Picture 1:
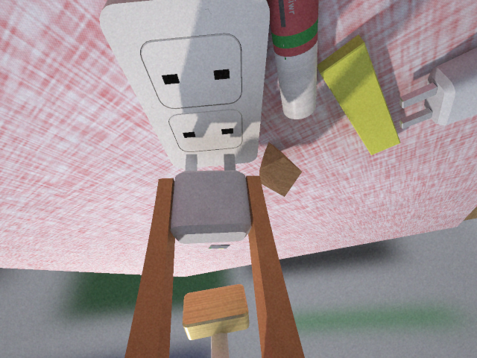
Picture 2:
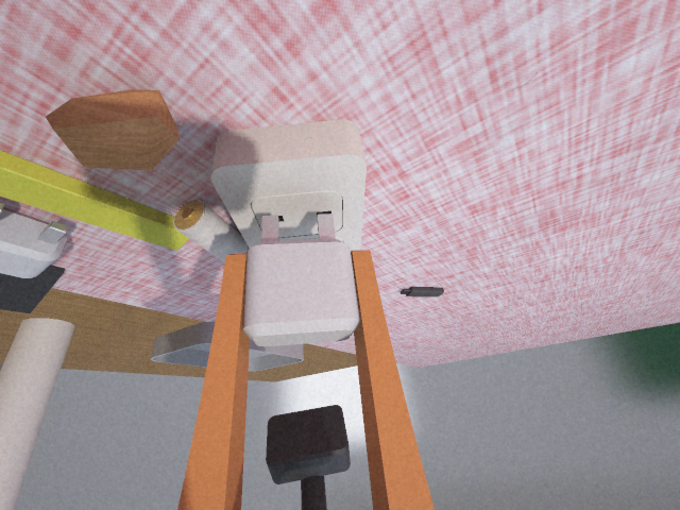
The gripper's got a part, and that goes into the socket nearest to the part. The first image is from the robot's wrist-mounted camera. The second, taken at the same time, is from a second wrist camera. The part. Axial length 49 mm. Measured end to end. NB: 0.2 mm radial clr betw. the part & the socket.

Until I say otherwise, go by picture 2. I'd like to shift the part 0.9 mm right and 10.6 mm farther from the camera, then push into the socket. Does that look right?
Not yet. Twist the part 7.1° counterclockwise, as seen from its rear end. Then make that move, and guide it straight in.
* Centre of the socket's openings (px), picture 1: [208, 133]
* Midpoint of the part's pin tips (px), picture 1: [210, 155]
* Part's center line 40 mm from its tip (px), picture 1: [211, 219]
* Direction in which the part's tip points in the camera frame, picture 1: [-0.07, -0.85, 0.52]
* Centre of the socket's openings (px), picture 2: [300, 216]
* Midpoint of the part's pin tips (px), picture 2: [298, 216]
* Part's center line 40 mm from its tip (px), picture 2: [302, 311]
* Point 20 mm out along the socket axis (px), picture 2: [301, 255]
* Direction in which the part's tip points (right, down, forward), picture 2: [-0.09, -0.88, 0.48]
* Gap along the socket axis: 8.0 mm
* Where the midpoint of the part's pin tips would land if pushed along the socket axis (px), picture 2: [297, 201]
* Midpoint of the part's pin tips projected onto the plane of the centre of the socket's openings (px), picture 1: [210, 145]
